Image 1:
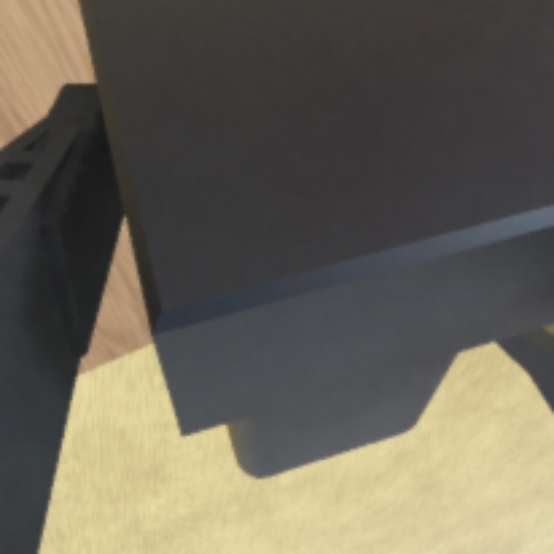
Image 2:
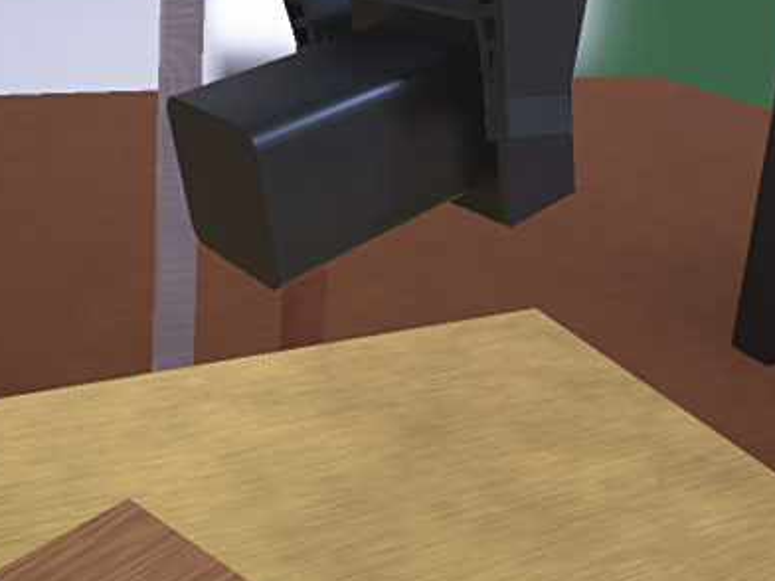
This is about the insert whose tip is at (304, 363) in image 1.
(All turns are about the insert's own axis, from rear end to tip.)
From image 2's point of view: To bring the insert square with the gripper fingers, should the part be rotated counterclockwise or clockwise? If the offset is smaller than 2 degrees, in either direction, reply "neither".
counterclockwise
